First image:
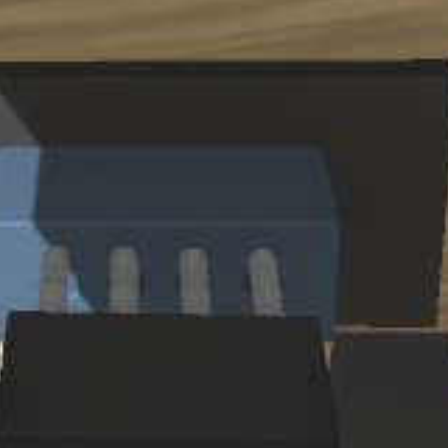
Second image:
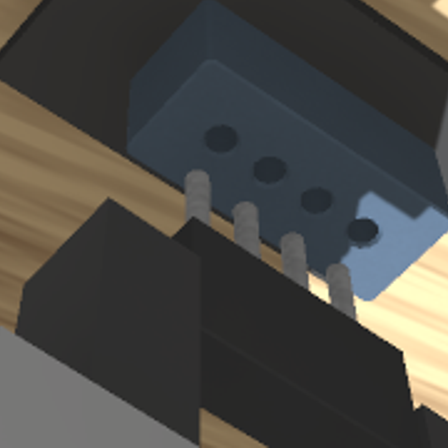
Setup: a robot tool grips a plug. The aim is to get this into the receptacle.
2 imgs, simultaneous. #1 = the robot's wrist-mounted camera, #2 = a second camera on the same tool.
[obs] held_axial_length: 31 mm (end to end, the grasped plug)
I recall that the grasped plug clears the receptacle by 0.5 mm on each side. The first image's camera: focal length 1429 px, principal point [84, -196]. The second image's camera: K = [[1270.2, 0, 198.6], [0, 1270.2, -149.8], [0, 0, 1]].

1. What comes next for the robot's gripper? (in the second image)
Shift the plug 4 mm right and 4 mm toward the camera. Then guide it straight in.

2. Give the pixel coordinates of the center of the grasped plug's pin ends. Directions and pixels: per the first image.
[158, 258]

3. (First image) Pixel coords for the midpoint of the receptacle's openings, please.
[160, 285]

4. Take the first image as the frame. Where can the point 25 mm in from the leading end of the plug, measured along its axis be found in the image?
[164, 424]

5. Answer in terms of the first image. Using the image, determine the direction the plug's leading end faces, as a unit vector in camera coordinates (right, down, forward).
[0.03, -0.37, 0.93]

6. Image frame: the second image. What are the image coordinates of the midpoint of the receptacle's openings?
[293, 188]

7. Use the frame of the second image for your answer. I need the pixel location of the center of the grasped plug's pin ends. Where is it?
[268, 227]

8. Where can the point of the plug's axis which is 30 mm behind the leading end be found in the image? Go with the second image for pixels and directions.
[285, 415]

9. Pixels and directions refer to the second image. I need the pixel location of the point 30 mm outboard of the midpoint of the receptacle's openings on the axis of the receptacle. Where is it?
[315, 368]

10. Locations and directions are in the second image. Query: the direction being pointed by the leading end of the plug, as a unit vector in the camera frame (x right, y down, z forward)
[-0.01, -0.41, 0.91]

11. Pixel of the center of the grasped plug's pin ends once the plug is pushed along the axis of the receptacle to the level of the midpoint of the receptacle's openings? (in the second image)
[267, 216]

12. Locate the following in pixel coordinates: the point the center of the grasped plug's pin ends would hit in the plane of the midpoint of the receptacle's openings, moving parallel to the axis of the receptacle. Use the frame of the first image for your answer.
[158, 247]
